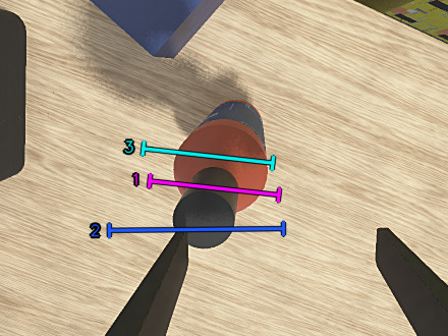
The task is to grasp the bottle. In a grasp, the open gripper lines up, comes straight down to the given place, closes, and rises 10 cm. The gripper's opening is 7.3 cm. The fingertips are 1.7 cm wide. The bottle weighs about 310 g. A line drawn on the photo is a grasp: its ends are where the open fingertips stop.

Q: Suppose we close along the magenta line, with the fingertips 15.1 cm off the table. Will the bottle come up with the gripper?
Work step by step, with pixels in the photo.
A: Open fingertips: (149, 181) and (278, 194)
Way in: clear.
The fingers overlap it by 2.9 cm from their tips.
Width at the pads: 2.7 cm
Once gripped, the pads press on it head-on.
Weight: about 310 g
Center of mass: (229, 146), 0.1 cm horizontally from the middle of where it's gripped
The pads can hold that.
Answer: Yes.
